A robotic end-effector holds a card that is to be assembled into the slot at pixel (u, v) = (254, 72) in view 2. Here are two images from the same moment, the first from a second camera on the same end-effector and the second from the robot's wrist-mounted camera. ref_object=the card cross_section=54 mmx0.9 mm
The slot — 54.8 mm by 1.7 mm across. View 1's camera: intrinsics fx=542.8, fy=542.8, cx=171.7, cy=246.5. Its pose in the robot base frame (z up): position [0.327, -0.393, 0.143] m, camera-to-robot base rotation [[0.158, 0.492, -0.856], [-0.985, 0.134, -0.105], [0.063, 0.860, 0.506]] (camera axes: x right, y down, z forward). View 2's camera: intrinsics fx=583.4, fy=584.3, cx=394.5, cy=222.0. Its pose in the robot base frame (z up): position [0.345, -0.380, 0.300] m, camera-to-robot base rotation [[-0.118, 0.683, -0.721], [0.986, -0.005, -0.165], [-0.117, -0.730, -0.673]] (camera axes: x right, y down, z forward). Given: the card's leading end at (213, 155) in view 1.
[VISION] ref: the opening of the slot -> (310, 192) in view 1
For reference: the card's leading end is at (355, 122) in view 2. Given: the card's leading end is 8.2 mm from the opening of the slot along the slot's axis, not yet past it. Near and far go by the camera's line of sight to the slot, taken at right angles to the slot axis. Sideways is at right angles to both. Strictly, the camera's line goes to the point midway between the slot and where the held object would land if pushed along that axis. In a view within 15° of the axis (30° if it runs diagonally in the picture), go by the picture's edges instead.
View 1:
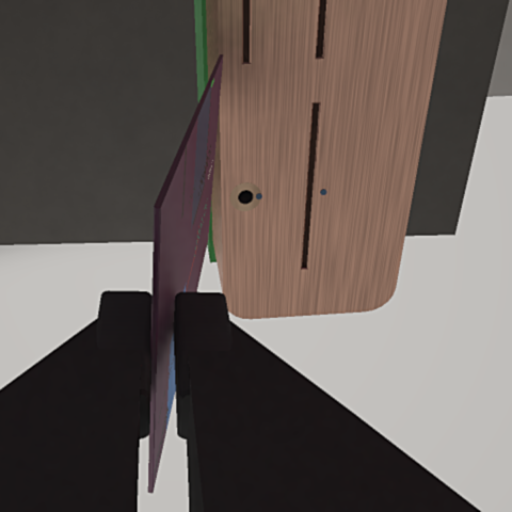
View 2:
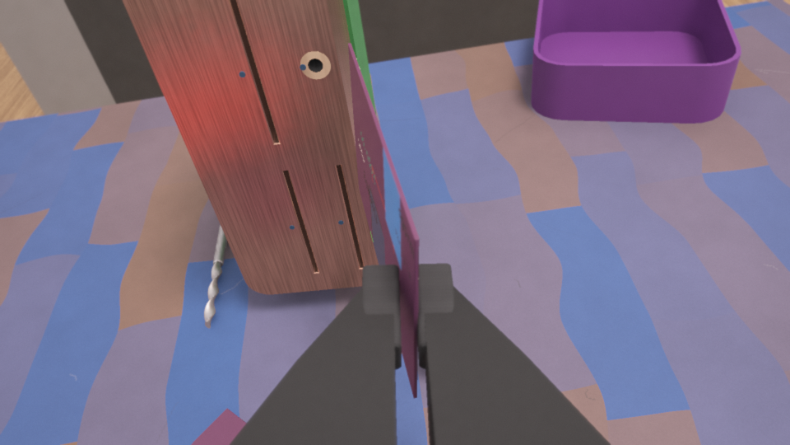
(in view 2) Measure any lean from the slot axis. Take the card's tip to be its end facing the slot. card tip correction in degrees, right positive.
10
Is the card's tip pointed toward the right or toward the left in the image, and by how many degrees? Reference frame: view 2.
Toward the left, 10°
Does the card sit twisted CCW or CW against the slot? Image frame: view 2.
It sits twisted 6° CW.
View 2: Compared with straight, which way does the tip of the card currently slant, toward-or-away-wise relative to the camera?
Away from the camera
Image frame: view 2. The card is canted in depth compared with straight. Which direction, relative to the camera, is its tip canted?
Away from the camera
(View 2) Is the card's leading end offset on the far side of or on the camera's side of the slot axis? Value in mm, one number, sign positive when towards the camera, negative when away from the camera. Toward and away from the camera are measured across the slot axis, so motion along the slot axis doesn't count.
-5.1
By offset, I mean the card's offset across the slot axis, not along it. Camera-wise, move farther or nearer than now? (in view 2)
Nearer
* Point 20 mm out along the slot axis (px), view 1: (327, 223)
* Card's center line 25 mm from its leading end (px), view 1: (203, 194)
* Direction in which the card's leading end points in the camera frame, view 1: [0.16, -0.51, 0.85]
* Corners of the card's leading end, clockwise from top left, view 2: (348, 47), (351, 47), (361, 184), (358, 184)
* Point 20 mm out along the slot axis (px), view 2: (244, 106)
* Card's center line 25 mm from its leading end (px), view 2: (368, 166)
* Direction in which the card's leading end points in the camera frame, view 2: [-0.20, -0.65, 0.73]
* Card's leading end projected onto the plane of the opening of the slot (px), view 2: (355, 108)
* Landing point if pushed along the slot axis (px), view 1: (211, 145)
